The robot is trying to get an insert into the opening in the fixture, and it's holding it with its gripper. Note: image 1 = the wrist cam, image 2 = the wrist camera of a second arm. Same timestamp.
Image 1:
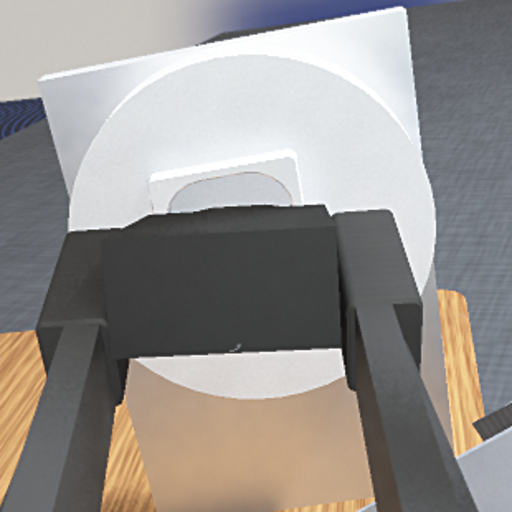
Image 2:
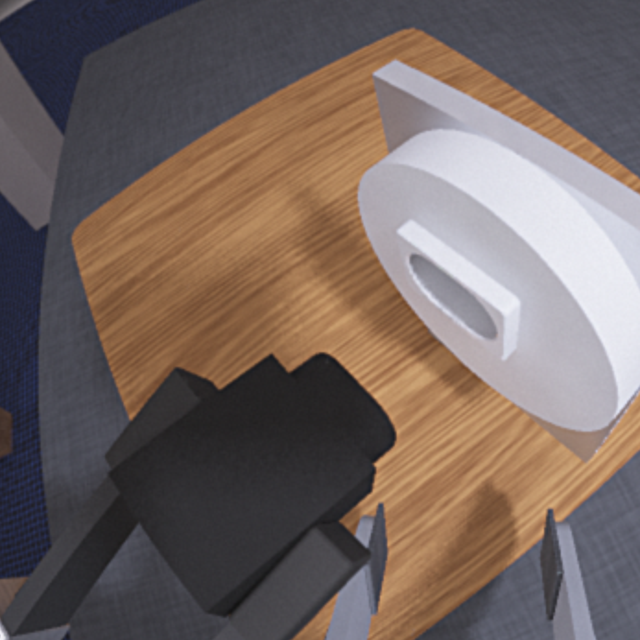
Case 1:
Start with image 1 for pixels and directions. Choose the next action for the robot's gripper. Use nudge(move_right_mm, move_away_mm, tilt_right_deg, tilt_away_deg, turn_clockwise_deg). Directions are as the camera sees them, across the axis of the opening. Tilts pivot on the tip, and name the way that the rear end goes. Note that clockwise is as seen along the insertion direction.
nudge(-2.7, 5.5, 3, 14, -6)

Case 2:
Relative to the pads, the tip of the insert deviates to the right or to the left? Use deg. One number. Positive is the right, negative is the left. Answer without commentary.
2.0
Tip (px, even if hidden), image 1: (241, 248)
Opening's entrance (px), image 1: (230, 218)
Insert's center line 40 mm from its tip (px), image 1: (226, 283)
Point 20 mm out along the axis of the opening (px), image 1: (227, 252)
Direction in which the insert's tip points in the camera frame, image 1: [0.07, -0.16, 0.99]
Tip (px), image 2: (356, 398)
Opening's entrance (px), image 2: (450, 298)
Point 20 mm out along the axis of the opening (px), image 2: (386, 357)
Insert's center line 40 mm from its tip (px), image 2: (199, 522)
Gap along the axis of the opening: 31.4 mm
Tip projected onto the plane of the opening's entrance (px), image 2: (462, 297)
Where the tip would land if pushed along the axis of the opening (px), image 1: (244, 195)
